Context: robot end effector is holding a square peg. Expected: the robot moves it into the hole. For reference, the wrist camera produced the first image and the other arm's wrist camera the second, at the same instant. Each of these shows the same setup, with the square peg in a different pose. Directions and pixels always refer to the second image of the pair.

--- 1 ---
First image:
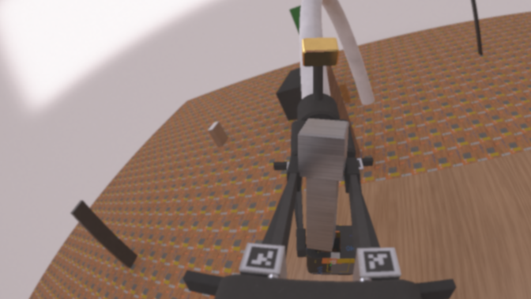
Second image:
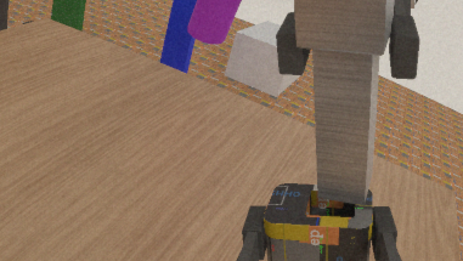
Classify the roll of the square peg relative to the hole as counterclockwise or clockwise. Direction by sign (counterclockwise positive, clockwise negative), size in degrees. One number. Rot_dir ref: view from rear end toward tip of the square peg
-9
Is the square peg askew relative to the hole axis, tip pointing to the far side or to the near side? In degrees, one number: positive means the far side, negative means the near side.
13
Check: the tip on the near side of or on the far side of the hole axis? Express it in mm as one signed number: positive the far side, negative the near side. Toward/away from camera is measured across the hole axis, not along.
4
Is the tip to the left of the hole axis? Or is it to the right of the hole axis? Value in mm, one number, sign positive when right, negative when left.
6
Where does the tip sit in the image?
(345, 186)
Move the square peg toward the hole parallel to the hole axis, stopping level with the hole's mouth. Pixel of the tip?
(345, 199)
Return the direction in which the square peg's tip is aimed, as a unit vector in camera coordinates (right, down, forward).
[0.04, 0.76, 0.64]

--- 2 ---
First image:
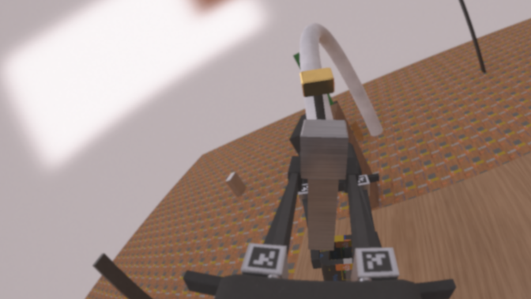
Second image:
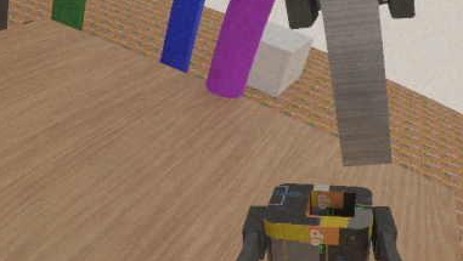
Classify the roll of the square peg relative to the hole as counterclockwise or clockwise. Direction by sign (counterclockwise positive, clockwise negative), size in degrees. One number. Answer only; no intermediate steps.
0
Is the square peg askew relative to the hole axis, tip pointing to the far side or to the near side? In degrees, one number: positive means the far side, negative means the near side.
3
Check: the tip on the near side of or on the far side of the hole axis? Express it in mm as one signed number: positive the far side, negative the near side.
7
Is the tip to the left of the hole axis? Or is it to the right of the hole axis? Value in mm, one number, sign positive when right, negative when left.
15
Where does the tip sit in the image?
(367, 153)
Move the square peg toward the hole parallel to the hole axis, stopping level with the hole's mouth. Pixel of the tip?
(365, 196)
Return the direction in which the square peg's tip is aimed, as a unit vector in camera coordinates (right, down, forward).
[0.15, 0.86, 0.50]

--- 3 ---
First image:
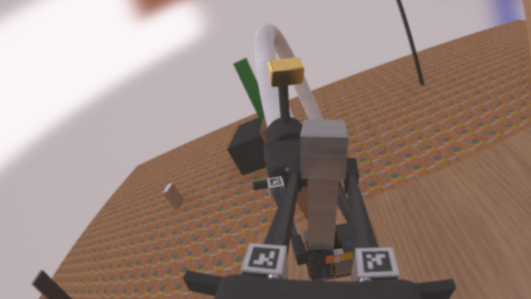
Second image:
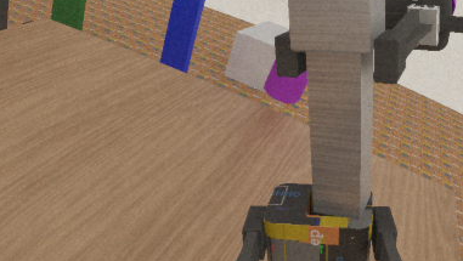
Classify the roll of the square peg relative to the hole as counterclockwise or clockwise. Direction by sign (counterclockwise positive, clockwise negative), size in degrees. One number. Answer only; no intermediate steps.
-13
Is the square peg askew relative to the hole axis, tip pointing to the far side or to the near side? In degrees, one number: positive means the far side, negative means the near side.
1
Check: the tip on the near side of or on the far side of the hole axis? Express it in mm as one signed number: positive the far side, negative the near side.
-1
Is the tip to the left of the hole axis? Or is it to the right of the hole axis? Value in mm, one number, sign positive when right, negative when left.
5
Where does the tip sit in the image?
(343, 203)
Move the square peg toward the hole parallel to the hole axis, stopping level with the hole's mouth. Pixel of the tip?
(343, 204)
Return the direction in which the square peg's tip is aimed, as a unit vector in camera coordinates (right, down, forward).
[0.05, 0.88, 0.48]

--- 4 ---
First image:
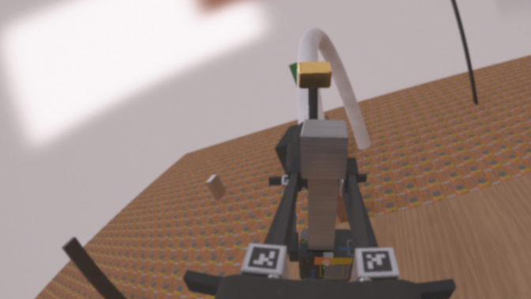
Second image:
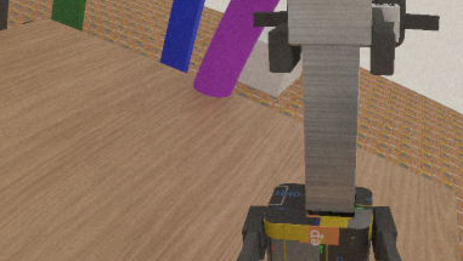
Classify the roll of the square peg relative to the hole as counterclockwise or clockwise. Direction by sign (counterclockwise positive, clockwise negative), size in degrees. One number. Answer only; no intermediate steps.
0
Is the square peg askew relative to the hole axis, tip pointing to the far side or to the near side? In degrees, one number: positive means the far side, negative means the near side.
0
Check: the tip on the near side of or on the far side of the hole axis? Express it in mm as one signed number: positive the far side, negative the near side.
0
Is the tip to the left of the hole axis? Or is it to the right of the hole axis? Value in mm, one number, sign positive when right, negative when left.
0
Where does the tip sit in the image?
(331, 198)
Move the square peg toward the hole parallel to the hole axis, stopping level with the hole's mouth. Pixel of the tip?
(331, 203)
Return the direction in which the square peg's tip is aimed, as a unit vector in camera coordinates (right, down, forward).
[0.02, 0.89, 0.46]

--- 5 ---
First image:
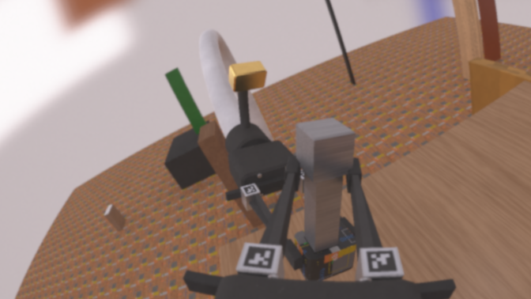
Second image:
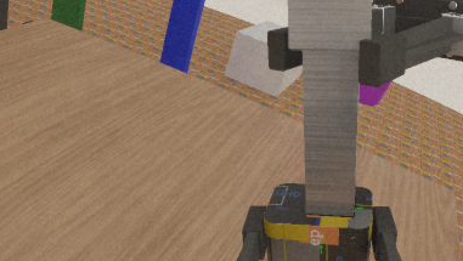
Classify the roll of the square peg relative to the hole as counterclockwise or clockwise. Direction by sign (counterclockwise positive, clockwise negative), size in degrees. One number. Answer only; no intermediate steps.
0
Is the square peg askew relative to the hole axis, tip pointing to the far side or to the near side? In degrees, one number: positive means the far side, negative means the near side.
0
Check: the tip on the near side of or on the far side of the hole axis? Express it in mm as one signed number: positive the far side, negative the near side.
0
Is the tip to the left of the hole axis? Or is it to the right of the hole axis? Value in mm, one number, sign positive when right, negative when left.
0
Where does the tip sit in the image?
(331, 202)
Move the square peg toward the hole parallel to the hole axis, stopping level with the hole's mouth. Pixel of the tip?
(331, 203)
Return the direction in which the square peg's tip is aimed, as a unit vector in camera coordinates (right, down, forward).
[0.02, 0.89, 0.46]

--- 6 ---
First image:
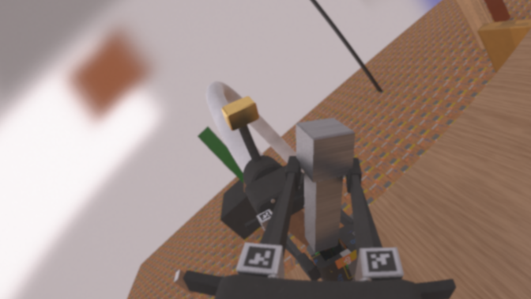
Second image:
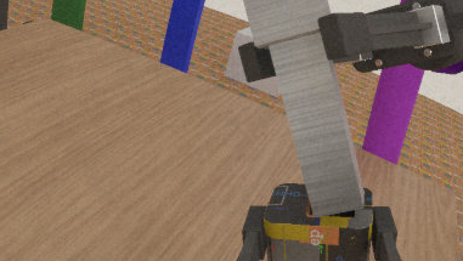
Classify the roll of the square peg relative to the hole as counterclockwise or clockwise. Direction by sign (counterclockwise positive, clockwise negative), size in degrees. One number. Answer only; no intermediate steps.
1
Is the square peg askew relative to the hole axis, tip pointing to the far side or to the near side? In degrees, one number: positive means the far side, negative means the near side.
-13
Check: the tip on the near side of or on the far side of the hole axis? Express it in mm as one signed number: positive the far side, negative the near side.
-9
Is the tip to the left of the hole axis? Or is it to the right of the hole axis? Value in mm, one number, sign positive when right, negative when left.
4
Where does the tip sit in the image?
(340, 204)
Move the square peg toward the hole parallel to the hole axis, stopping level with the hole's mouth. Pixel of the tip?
(340, 214)
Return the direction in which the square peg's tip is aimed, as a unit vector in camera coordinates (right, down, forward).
[0.25, 0.94, 0.22]
